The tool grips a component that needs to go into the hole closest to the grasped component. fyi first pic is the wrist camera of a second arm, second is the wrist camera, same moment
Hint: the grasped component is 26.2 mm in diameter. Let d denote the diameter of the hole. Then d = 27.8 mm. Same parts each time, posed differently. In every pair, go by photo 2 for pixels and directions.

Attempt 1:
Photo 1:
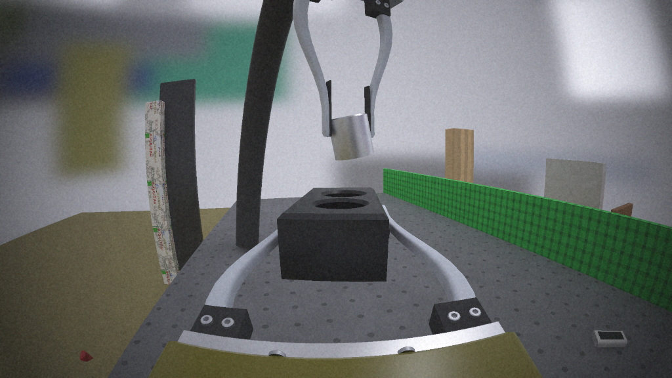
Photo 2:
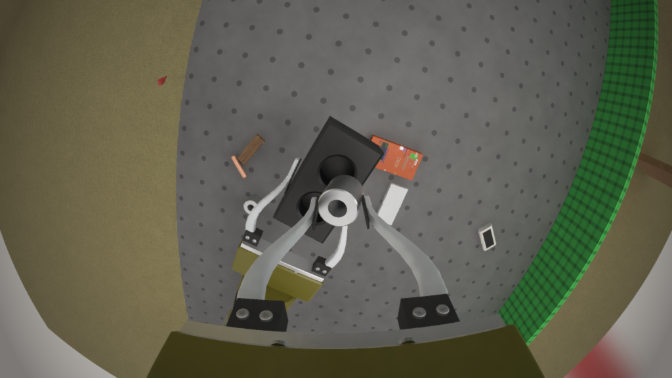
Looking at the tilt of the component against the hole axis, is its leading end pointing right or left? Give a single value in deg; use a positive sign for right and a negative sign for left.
12.3
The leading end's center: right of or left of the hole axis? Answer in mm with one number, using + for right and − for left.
6
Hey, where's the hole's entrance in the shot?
[337, 173]
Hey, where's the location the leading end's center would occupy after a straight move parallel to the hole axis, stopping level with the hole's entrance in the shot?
[344, 180]

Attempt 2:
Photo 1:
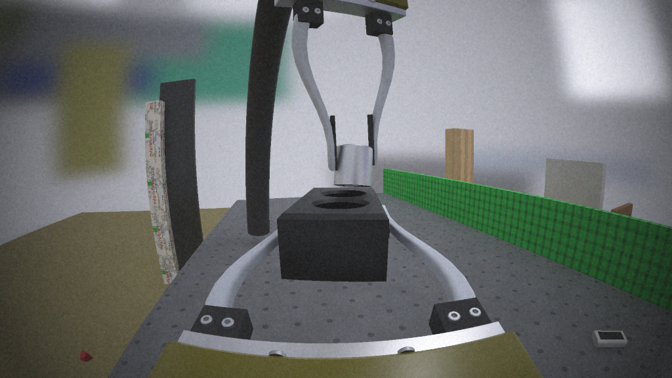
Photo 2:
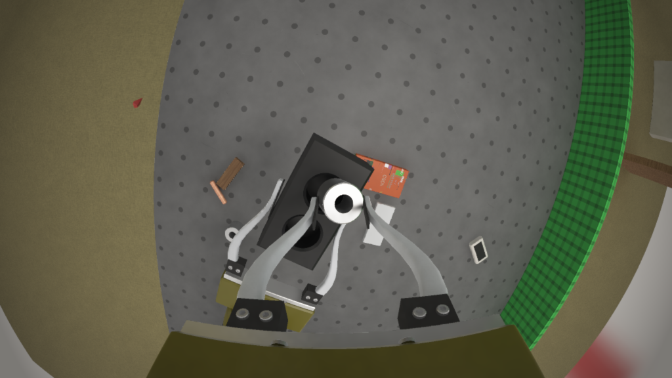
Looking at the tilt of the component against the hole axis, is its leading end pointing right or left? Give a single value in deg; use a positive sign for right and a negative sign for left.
-8.6
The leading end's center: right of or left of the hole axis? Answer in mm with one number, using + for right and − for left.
7
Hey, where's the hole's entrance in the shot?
[325, 194]
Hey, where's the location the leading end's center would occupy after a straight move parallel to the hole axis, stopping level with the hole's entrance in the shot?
[334, 194]

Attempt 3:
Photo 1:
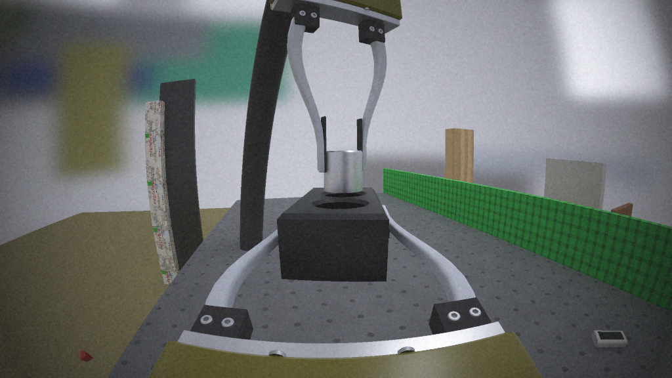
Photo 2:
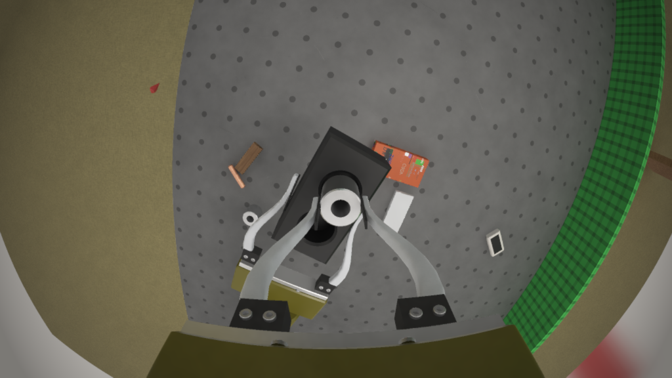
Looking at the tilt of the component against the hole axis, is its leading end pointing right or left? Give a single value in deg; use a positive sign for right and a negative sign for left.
0.0
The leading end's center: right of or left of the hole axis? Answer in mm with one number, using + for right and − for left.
0
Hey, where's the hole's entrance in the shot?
[340, 191]
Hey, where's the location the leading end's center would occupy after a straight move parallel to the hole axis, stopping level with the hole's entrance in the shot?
[340, 191]

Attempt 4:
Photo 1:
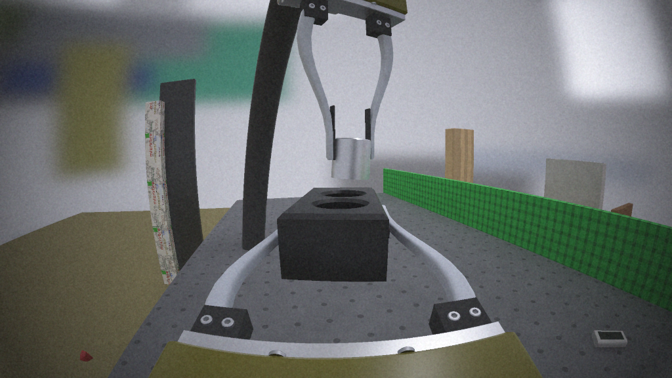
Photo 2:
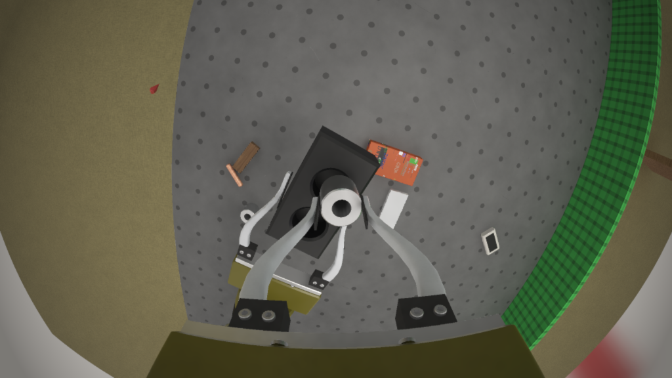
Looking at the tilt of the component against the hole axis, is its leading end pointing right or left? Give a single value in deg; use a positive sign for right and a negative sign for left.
-4.0
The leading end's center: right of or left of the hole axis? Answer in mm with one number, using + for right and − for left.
6
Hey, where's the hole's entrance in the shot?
[330, 188]
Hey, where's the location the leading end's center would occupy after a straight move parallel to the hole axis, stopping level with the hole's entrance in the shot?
[338, 187]

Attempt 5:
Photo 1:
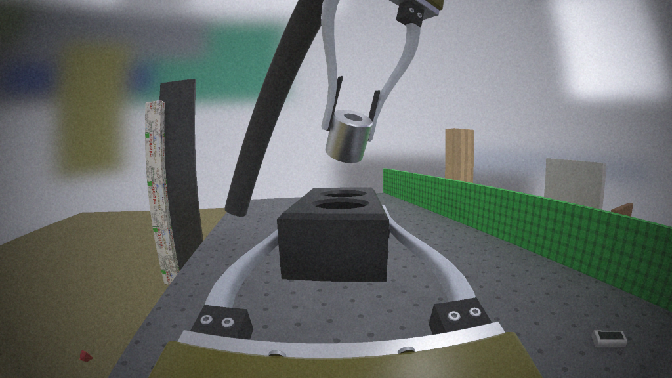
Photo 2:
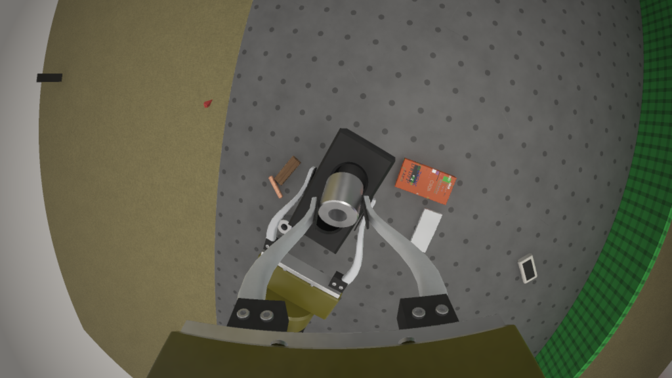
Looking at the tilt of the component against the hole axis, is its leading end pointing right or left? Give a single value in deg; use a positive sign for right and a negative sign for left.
0.5
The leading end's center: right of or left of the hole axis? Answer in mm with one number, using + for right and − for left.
2
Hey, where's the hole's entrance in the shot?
[348, 181]
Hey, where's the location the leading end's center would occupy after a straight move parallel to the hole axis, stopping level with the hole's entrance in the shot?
[351, 179]
